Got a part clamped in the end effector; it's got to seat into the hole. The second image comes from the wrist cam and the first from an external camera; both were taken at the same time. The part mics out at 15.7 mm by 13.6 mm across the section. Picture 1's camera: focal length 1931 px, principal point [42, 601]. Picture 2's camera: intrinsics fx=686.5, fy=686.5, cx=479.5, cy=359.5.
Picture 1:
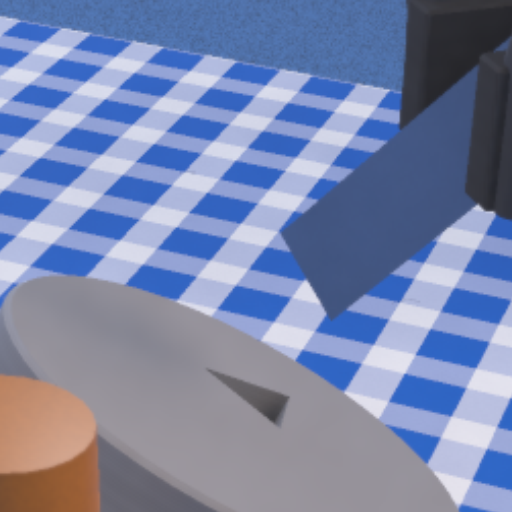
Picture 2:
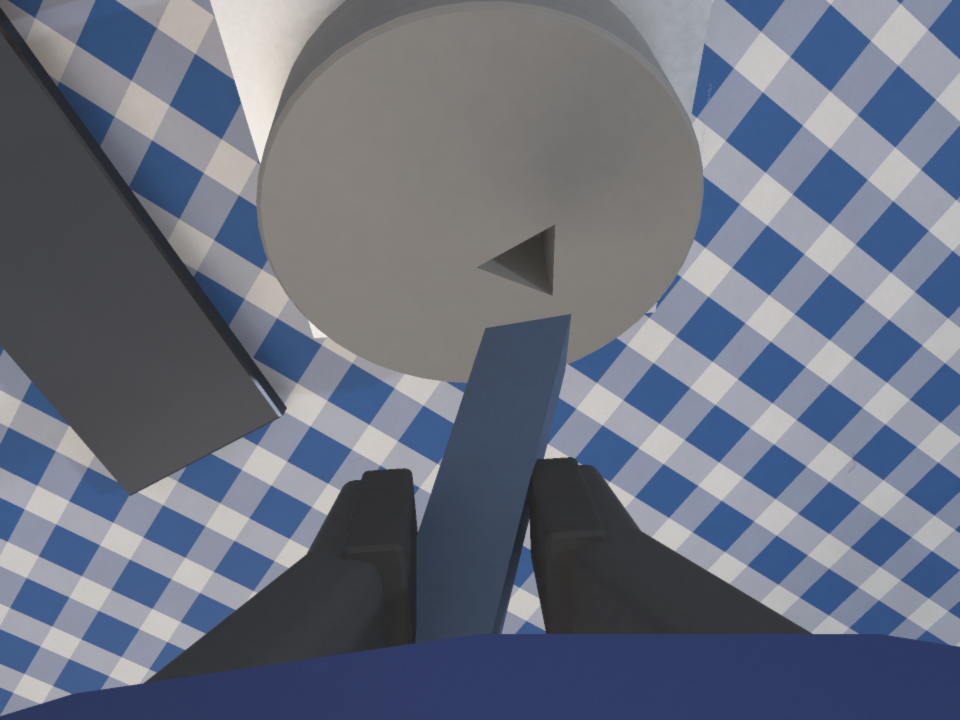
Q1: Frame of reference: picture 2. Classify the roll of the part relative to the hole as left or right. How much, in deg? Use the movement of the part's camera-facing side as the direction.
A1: right, 1°
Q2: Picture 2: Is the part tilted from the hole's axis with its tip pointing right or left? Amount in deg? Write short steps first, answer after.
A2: Tip at [540, 338]
30 mm back along its center line: [492, 512]
If it were straight, that would be at [568, 498]
The difference has a component of 78.5 px left
At about 7.49 px/mm, that's 78.5 / 7.49 = 10.5 mm
Its tail end leans asin(10.5 / 30) = 20° that way, so its tip points right
=> right, 20°
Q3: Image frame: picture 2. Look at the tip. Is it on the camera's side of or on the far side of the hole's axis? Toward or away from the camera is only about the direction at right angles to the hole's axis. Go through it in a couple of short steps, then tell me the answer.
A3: Picture 2: tip at [540, 338], hole at [528, 263]
Picture 1: tip at [321, 278], hole at [257, 397]
Let g be the gap along the axis, d the offset away from picture 2's camera, and s the offset to the right in picture 2
s ≈ -0.2 mm
In picture 2 it looks 12.1 mm out along the axis: 0.62 g + 0.78 d = 12.1
In picture 1 it looks 19.7 mm out along the axis: 0.95 g + 0.2 d + 0.22 s = 19.7
Solving: g = 21.0 mm, d = -1.2 mm
=> camera's side
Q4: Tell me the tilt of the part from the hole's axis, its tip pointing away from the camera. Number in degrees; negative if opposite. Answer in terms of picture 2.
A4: -8
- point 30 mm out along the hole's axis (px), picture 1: [358, 226]
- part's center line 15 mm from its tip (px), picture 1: [398, 215]
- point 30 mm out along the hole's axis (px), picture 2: [549, 385]
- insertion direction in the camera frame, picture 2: [-0.06, -0.71, 0.70]
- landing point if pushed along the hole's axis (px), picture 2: [526, 258]
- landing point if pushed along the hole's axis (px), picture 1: [252, 396]
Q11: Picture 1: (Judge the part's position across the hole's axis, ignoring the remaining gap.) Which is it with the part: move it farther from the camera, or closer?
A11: Move it farther from the camera, 0.9 mm.
